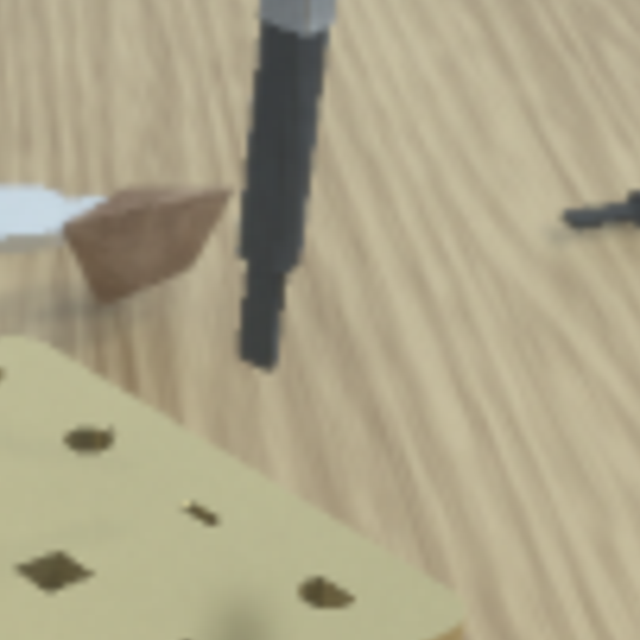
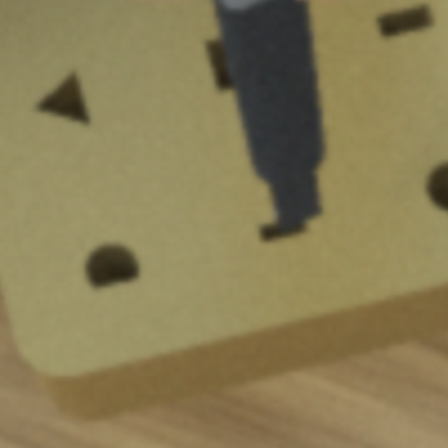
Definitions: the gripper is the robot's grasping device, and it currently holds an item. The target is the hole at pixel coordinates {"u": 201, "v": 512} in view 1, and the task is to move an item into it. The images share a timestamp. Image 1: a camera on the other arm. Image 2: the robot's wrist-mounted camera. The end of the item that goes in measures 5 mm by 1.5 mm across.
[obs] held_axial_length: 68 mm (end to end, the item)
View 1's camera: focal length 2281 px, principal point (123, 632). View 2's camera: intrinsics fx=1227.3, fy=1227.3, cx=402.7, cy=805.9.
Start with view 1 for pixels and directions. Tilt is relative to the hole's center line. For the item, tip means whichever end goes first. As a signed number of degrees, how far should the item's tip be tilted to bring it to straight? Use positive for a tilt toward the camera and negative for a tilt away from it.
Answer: +2°
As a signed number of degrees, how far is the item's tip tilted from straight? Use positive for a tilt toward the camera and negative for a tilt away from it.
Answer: -2°
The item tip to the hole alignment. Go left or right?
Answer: Left
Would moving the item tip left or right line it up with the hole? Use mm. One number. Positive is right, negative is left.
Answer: -5.6
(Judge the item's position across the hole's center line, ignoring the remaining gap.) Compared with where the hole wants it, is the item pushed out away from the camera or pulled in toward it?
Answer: Pushed out
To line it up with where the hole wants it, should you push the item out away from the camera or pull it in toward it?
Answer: Pull in
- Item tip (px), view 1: (256, 363)
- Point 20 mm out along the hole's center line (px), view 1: (208, 362)
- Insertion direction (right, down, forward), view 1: [-0.02, 0.83, 0.56]
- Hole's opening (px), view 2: (283, 228)
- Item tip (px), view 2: (299, 218)
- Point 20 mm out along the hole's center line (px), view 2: (274, 136)
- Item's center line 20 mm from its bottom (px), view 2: (281, 117)
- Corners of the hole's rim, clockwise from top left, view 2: (258, 225), (303, 214), (307, 230), (263, 241)
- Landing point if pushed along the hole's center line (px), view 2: (304, 288)
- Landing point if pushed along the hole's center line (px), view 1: (248, 490)
